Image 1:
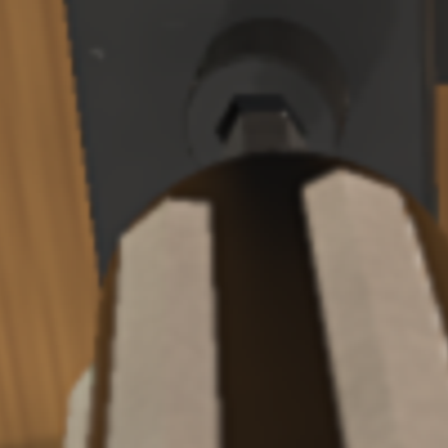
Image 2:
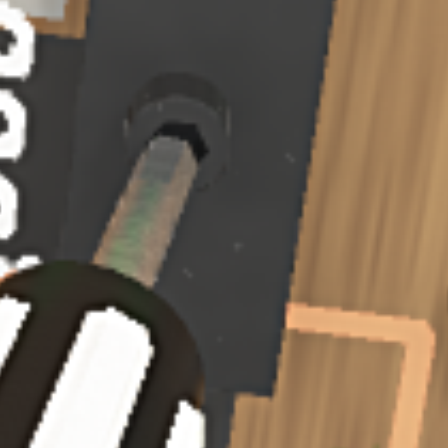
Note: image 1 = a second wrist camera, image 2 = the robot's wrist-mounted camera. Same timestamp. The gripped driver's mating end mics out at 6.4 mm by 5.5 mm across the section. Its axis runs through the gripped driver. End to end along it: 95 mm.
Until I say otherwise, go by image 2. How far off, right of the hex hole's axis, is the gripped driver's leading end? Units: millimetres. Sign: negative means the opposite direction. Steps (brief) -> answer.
Leading end at (170, 158), hex hole at (177, 147)
Gap along the axis ≈ 3.0 mm
Pushed straight in, it lands at (171, 147)
Its miss has a component of 6.1 px left
Scale that way ≈ 9.04 px/mm
Offset = 6.1 / 9.04 = 0.7 mm
Answer: -0.7
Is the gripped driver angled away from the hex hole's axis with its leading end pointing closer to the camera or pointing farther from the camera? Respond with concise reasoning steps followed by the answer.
Leading end at (170, 158)
30 mm back along its center line: (105, 314)
If it were straight, that would be at (161, 288)
The difference has a component of 33.7 px farther from the camera
At about 9.65 px/mm, that's 33.7 / 9.65 = 3.5 mm
Its rear end leans asin(3.5 / 30) = 7° that way, so its leading end points closer to the camera
Answer: closer
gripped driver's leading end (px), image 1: (265, 148)
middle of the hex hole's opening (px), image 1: (260, 132)
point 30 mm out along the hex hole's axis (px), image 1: (204, 322)
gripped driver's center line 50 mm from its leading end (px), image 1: (297, 413)
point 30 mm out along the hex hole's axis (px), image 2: (169, 274)
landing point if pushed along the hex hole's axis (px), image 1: (269, 131)
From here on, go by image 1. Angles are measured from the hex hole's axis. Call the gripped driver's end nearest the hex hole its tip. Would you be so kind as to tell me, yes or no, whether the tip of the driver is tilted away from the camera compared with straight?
Yes
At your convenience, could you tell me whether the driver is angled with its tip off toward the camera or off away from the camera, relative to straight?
Away
